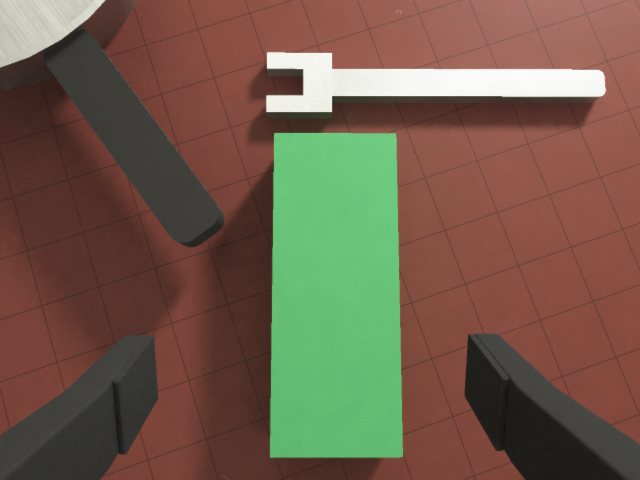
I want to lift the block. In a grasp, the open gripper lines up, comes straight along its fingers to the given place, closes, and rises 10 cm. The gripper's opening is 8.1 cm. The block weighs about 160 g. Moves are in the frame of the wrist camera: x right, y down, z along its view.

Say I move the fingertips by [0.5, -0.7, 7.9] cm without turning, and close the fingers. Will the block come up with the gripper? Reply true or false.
true

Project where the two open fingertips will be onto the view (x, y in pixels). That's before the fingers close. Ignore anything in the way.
[228, 303] and [424, 302]

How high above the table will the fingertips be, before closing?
1.7 cm

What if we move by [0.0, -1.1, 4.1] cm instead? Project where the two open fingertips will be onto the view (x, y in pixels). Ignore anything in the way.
[194, 304] and [432, 303]

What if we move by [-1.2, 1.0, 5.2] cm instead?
[167, 359] and [391, 358]
